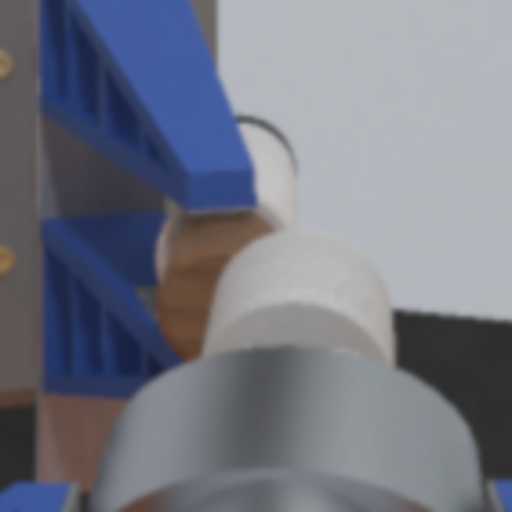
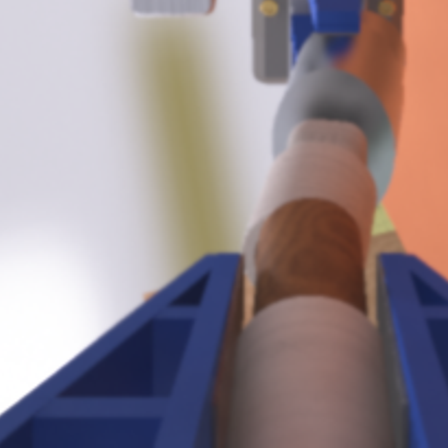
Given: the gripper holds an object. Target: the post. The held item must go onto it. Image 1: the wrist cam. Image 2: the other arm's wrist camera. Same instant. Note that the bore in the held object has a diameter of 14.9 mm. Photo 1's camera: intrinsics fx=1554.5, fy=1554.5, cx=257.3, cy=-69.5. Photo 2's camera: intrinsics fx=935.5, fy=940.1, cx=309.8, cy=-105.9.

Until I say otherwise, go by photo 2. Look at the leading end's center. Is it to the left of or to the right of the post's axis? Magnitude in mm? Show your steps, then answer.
Leading end at (301, 263), post at (310, 238)
Gap along the axis ≈ 6.3 mm
Pushed straight on, it lands at (301, 291)
Its miss has a component of 8.6 px to the left
Scale that way ≈ 6.95 px/mm
Offset = 8.6 / 6.95 = 1.2 mm
=> Left, 1.2 mm

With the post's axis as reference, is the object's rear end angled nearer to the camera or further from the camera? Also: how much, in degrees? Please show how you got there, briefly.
Leading end at (301, 263)
50 mm back along its center line: (347, 94)
If it were straight, that would be at (303, 103)
The difference has a component of 11.6 px nearer to the camera
At about 4.49 px/mm, that's 11.6 / 4.49 = 2.6 mm
Its rear end leans asin(2.6 / 50) = 3° that way, so its leading end points further from the camera
=> Nearer, 3 degrees

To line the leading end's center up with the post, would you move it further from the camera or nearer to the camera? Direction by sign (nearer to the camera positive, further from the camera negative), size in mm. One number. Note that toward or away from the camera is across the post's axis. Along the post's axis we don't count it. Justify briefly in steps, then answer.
Photo 2: leading end at (301, 263), post at (310, 238)
Photo 1: leading end at (302, 312), post at (221, 309)
Let g be the gap along the axis, d the offset away from photo 2's camera, and s the offset to the right in photo 2
s ≈ -1.2 mm
In photo 2 it looks -3.6 mm out along the axis: 0.58 g - 0.81 d - 0.01 s = -3.6
In photo 1 it looks 8.6 mm across the axis (right is positive): 0.99 d + 0.15 s = 8.6
Solving: g = 6.2 mm, d = 8.9 mm
=> 8.9

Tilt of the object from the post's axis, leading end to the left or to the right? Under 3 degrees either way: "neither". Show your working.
Leading end at (301, 263)
50 mm back along its center line: (347, 94)
If it were straight, that would be at (303, 103)
The difference has a component of 43.7 px to the right
At about 4.94 px/mm, that's 43.7 / 4.94 = 8.8 mm
Its rear end leans asin(8.8 / 50) = 10° that way, so its leading end points to the left
=> Left
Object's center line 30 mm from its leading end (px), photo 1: (290, 463)
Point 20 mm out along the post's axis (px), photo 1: (214, 364)
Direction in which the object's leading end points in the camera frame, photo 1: [0.06, -0.20, 0.98]
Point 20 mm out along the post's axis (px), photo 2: (310, 161)
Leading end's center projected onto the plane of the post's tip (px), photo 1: (301, 297)

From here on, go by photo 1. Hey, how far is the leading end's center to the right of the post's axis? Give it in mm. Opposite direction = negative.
8.9
